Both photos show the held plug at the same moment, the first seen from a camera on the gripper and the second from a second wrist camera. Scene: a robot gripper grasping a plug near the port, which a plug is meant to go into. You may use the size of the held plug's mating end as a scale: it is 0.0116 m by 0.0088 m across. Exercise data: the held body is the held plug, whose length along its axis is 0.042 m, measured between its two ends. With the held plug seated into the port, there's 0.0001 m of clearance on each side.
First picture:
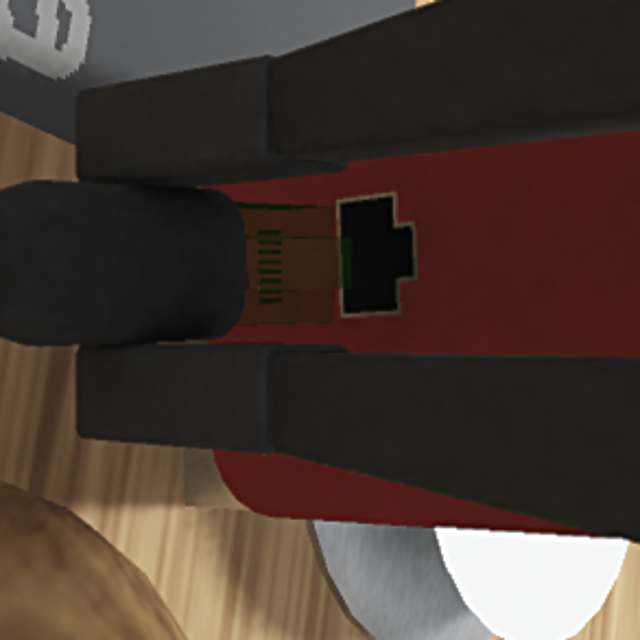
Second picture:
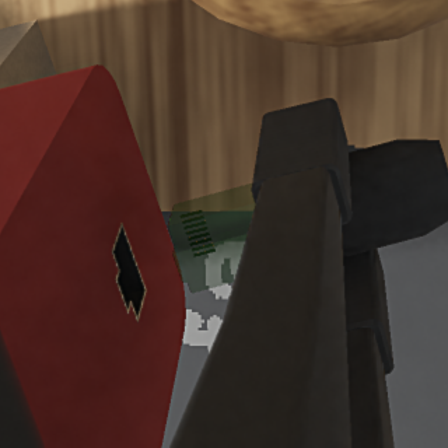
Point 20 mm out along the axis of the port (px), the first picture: [240, 249]
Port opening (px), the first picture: [368, 255]
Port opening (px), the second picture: [129, 271]
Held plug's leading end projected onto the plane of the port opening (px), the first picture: [360, 267]
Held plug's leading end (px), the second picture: [181, 248]

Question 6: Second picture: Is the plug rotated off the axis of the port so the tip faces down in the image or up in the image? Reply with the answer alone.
Down

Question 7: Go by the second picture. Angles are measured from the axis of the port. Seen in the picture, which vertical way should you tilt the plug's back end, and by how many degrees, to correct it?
Down, 1.7°

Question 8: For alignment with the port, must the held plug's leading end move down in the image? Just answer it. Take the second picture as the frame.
Yes

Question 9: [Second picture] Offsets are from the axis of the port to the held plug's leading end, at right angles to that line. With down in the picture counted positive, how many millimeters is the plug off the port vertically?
-1.5 mm
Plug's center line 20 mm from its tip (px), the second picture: [307, 214]
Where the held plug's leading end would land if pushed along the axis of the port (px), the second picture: [128, 261]
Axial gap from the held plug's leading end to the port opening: 8.5 mm
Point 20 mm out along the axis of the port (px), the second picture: [256, 241]
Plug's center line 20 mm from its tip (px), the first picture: [168, 264]

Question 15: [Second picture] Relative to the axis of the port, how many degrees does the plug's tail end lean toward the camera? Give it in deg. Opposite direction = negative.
-0.4
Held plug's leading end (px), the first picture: [309, 265]

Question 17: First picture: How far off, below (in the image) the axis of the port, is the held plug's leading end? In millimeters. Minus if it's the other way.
+1.3

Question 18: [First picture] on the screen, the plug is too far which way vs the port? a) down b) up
a
